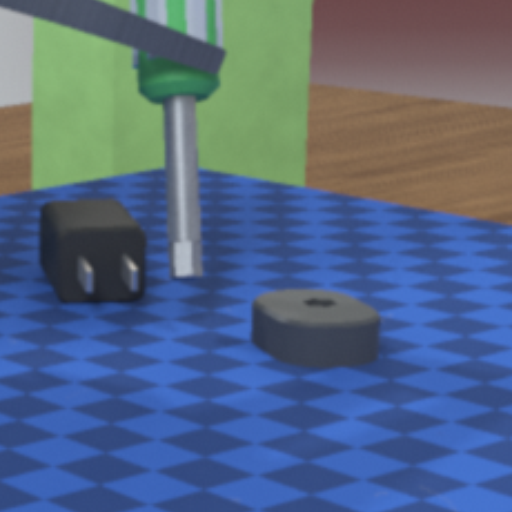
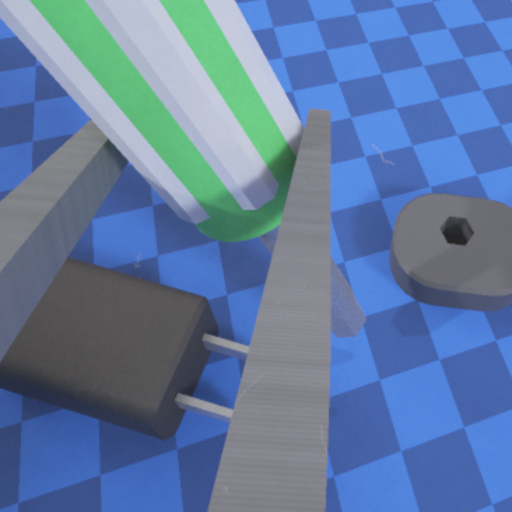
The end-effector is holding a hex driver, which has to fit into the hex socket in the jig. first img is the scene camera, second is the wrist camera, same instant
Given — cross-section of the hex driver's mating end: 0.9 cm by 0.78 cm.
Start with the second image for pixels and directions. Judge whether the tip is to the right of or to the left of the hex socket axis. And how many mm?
Left, 20.1 mm

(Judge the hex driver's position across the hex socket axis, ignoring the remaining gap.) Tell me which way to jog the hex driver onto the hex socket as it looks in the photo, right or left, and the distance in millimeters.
Right, 20.1 millimeters

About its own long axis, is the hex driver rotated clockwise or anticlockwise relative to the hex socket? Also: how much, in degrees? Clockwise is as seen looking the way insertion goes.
Anticlockwise, 3°

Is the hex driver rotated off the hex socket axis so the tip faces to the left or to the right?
Right

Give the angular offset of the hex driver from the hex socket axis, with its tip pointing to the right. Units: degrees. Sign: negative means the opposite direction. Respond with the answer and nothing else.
21

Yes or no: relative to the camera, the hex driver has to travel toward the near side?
No

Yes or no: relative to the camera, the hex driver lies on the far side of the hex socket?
No
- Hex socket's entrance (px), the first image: (320, 302)
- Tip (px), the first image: (185, 279)
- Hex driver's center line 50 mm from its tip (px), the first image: (179, 103)
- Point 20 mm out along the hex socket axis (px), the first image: (323, 229)
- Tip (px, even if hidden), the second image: (348, 321)
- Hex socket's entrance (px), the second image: (457, 230)
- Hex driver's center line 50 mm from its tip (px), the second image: (262, 197)
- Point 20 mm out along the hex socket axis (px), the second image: (471, 191)
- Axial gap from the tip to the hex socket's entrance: 2.6 mm
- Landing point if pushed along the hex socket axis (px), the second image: (348, 325)
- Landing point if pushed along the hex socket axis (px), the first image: (185, 288)

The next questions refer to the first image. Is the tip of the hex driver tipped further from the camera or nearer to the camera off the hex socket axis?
Nearer

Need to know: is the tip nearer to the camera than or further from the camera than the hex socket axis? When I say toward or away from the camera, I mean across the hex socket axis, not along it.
Further
